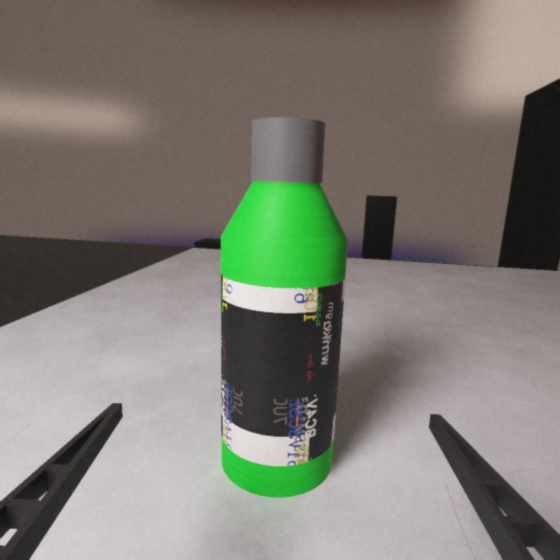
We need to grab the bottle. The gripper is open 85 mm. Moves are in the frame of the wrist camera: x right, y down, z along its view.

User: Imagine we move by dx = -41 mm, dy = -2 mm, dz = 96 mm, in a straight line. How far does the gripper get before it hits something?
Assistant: About 57 mm

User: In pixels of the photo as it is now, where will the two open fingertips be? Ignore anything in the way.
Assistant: (114, 347) and (281, 353)

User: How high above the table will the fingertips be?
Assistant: 40 mm
